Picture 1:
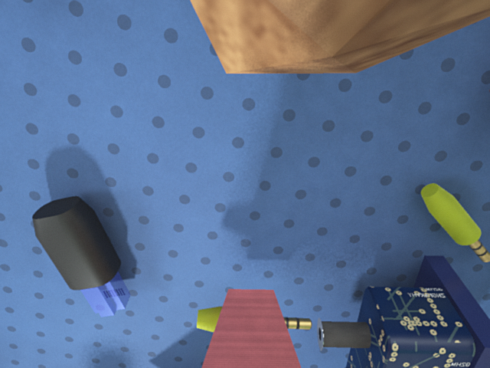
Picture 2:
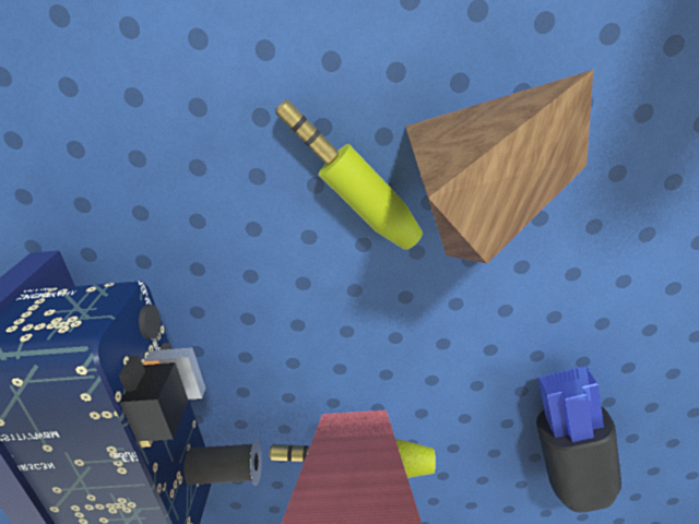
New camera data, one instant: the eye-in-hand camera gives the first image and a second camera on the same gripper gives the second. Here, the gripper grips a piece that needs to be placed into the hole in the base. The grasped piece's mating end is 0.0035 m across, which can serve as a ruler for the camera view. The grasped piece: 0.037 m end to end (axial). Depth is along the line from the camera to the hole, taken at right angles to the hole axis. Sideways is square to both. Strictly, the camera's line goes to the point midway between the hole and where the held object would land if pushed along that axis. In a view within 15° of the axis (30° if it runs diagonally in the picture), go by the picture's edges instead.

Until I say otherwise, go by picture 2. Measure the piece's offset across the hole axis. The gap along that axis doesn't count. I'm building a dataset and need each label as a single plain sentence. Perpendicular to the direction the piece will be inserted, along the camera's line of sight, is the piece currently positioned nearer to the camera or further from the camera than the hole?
It is positioned further from the camera.
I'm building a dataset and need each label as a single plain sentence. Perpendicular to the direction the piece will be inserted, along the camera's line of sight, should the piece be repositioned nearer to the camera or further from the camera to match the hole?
It should be repositioned nearer to the camera.
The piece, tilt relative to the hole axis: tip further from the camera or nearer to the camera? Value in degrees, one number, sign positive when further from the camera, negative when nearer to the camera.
-3
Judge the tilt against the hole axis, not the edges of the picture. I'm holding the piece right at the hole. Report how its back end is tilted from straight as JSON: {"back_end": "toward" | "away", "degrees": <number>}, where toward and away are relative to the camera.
{"back_end": "away", "degrees": 3}
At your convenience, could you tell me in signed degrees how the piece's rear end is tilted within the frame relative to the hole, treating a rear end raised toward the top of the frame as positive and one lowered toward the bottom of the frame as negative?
-6°
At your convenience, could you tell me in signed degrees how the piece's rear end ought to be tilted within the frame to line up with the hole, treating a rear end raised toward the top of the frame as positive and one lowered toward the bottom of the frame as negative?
+6°
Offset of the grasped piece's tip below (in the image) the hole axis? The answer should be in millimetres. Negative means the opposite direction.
-1.9
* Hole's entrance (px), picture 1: (320, 333)
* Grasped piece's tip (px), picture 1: (310, 324)
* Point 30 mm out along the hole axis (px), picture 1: (227, 331)
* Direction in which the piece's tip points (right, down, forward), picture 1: [0.99, 0.08, 0.08]
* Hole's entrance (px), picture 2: (256, 461)
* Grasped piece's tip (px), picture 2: (270, 451)
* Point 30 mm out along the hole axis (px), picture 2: (389, 453)
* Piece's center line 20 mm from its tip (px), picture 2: (357, 456)
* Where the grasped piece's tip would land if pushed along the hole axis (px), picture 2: (259, 452)
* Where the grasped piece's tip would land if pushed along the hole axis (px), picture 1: (318, 324)
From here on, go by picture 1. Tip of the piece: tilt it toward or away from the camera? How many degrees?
Toward, 7°
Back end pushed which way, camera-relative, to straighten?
Away from the camera.
